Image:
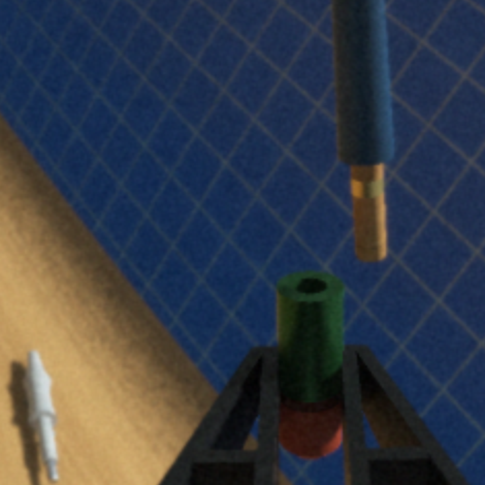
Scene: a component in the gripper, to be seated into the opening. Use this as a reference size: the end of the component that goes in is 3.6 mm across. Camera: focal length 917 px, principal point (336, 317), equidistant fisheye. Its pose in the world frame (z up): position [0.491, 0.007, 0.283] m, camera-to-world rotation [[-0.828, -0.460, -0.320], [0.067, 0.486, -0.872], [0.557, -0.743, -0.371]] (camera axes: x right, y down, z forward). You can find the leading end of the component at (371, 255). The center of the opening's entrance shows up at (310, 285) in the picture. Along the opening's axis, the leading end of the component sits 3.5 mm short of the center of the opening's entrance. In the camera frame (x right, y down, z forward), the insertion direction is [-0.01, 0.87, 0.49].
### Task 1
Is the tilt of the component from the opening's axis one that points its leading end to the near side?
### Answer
no
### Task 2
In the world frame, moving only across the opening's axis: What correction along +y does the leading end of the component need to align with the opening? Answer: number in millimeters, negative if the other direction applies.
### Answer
0.8
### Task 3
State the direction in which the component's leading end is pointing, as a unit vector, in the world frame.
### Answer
[-0.61, -0.07, -0.79]
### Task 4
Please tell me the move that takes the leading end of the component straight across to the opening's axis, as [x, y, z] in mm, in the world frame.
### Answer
[6.0, 0.8, -3.9]
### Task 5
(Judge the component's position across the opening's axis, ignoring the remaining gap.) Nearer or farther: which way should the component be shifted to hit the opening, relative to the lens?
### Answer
Nearer
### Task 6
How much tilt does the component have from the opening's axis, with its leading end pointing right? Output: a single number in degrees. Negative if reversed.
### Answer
4
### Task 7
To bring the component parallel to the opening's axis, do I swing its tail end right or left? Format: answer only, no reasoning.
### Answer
right
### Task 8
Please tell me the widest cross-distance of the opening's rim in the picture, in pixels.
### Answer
35
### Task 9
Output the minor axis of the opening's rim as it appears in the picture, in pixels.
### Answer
16
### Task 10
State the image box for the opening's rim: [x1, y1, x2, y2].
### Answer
[292, 277, 327, 293]
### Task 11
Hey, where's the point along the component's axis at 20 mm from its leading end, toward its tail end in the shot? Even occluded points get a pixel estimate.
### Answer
(362, 94)
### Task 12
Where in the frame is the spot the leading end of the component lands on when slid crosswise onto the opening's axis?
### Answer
(310, 259)
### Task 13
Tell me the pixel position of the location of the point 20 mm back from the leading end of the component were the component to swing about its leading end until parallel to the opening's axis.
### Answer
(376, 90)
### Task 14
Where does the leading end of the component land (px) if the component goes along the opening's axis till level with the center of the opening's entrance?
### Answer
(370, 281)
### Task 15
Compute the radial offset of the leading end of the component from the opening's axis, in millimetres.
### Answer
7.3
